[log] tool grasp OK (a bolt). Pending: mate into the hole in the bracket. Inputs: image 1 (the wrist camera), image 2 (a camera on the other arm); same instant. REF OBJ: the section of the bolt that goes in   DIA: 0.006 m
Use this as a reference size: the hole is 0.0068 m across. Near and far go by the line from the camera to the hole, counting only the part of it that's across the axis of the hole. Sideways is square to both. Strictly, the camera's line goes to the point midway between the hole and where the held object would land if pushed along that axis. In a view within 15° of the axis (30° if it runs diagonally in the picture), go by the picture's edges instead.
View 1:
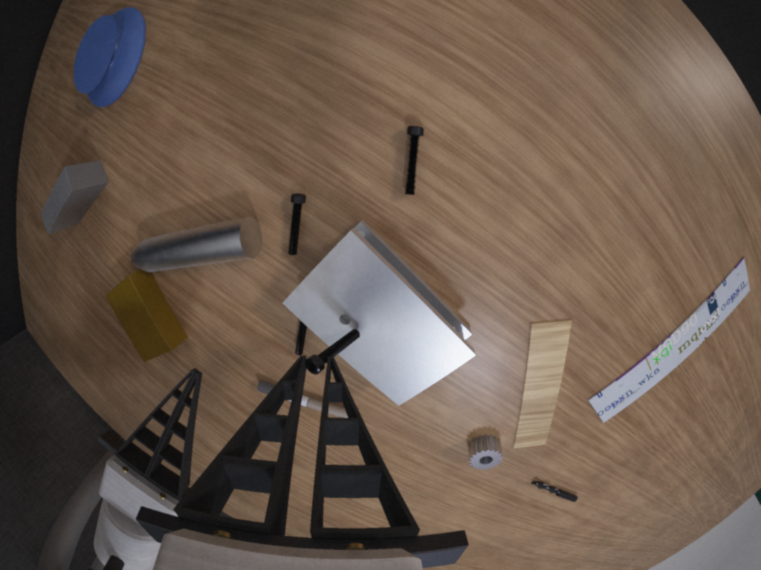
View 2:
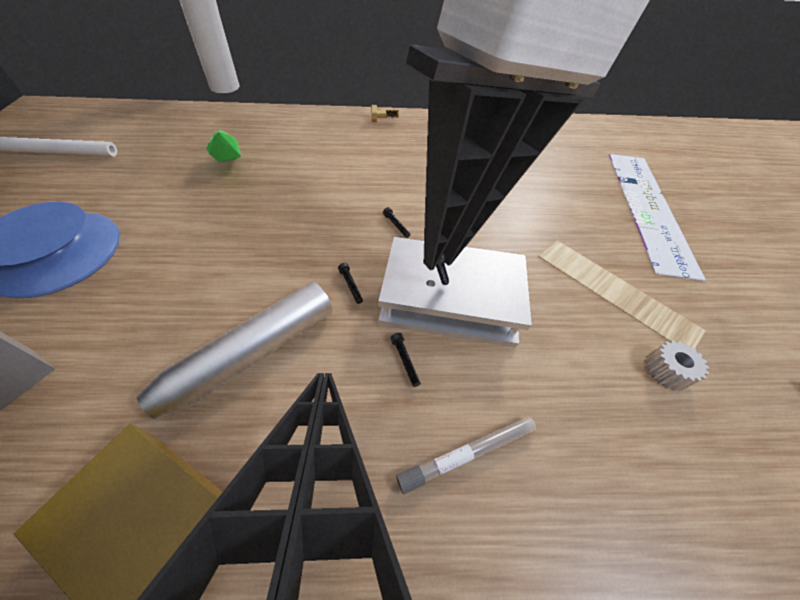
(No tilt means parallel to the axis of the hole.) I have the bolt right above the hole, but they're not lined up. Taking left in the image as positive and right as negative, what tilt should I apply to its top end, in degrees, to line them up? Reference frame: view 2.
-14°
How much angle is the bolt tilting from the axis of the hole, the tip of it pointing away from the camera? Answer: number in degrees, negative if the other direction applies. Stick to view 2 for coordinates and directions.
17
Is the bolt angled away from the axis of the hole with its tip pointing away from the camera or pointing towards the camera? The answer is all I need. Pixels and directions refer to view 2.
Away
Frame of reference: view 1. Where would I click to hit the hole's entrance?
(344, 319)
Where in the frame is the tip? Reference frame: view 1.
(356, 333)
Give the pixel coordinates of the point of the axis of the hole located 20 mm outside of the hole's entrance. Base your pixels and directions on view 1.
(335, 337)
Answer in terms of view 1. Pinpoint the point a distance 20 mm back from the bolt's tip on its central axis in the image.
(334, 349)
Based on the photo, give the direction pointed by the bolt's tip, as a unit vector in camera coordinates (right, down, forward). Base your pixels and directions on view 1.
[0.51, -0.32, 0.80]
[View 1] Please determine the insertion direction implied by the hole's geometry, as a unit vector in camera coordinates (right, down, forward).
[0.15, -0.37, 0.92]
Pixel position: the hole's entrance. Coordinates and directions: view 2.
(430, 283)
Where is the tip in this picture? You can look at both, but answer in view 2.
(445, 281)
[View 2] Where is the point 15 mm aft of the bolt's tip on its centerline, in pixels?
(442, 271)
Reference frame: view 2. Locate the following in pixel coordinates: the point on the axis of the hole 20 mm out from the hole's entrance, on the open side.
(434, 263)
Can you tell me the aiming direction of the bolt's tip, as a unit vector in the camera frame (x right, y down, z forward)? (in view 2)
[0.27, 0.39, 0.88]
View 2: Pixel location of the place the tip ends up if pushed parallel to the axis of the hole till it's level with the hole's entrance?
(444, 285)
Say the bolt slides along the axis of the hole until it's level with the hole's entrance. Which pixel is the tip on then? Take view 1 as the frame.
(357, 330)
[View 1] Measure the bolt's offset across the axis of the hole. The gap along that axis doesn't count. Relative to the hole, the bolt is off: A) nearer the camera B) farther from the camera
B
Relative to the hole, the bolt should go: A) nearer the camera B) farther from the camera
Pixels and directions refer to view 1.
A
